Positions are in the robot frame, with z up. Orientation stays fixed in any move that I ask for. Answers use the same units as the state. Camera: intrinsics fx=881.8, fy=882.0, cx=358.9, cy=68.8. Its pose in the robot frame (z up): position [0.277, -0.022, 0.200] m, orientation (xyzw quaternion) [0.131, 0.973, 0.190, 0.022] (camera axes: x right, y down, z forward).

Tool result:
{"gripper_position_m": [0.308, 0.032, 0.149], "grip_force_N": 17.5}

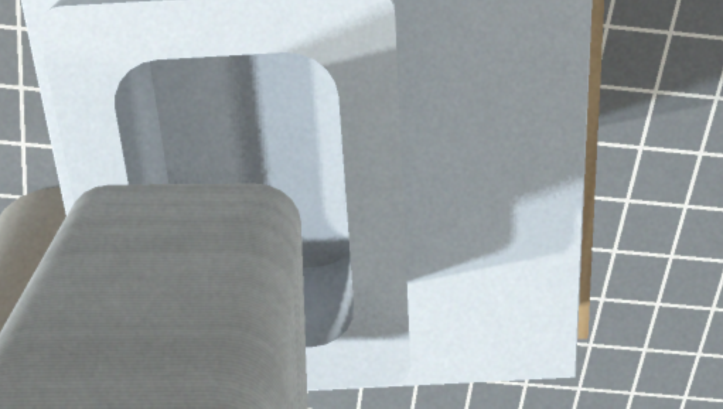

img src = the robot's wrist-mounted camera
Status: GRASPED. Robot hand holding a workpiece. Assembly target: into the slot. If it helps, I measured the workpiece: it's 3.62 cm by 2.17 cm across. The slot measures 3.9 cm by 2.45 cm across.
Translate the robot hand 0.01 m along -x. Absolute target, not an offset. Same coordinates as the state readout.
[0.298, 0.032, 0.149]
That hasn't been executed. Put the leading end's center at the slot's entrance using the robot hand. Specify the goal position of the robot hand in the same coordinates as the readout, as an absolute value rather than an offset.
[0.304, 0.028, 0.133]
